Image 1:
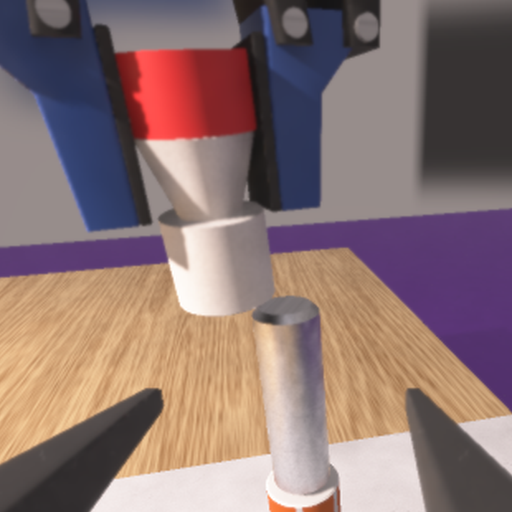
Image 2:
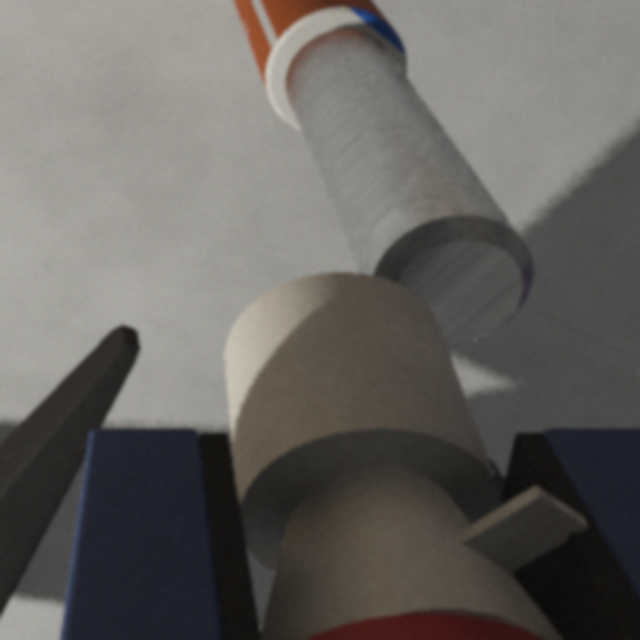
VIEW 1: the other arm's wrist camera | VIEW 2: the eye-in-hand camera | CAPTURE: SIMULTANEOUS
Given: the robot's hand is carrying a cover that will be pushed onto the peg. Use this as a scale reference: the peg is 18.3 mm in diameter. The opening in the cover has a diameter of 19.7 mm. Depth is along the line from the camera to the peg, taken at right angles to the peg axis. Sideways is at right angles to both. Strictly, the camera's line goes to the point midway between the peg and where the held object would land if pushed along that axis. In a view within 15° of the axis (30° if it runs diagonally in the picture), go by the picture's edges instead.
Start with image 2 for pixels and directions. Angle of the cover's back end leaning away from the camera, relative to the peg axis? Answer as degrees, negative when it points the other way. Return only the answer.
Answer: +3

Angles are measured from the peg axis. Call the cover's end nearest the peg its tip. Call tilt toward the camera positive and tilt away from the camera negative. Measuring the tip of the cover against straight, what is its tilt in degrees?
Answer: +3°

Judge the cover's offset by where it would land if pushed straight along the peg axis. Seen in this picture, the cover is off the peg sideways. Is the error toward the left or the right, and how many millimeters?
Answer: Toward the left, 14.8 mm

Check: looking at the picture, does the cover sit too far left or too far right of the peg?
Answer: Too far left
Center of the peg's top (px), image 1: (285, 304)
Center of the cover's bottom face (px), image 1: (228, 295)
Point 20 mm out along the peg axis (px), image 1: (277, 229)
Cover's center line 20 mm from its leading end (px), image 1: (212, 212)
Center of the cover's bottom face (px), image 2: (332, 353)
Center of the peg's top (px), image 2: (457, 294)
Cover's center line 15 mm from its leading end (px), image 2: (358, 470)
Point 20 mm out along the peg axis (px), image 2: (529, 426)
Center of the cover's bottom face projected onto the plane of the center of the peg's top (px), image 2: (320, 315)
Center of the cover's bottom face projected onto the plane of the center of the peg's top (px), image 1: (232, 319)

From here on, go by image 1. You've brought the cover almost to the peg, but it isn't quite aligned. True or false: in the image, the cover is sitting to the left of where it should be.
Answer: True

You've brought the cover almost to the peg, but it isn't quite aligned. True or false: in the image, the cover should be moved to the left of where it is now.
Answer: False
